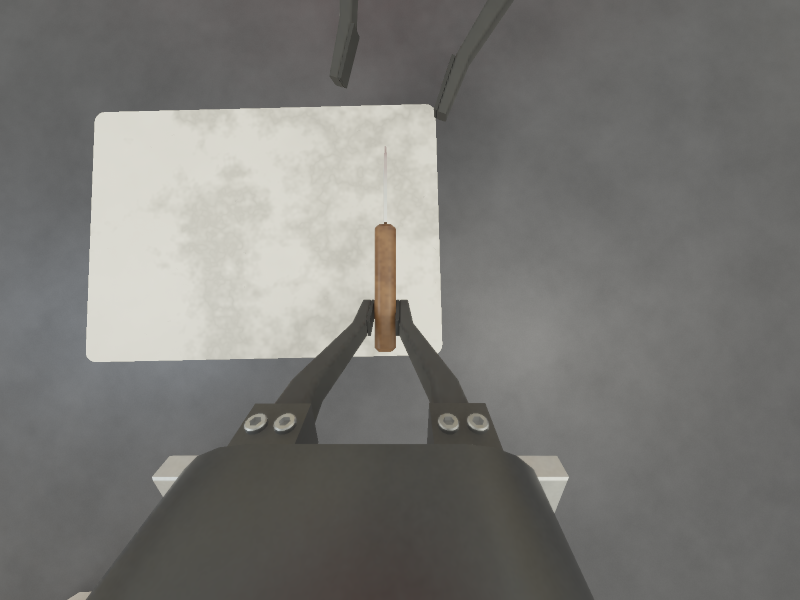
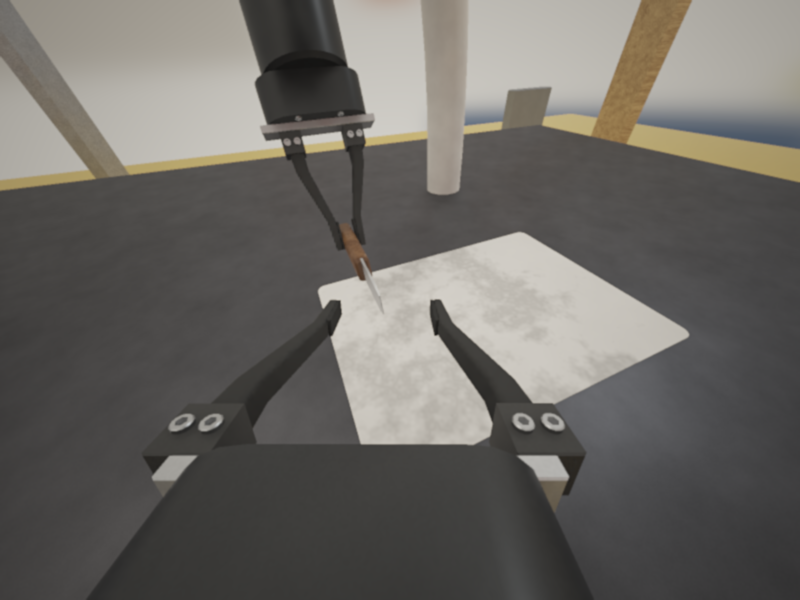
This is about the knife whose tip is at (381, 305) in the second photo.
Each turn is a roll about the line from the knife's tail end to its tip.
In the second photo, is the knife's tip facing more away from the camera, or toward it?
toward

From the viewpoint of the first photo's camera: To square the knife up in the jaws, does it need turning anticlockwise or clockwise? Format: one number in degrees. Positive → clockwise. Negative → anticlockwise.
-4.6

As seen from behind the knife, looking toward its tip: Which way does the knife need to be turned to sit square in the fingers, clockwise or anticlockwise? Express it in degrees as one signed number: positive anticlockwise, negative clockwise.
+4.6
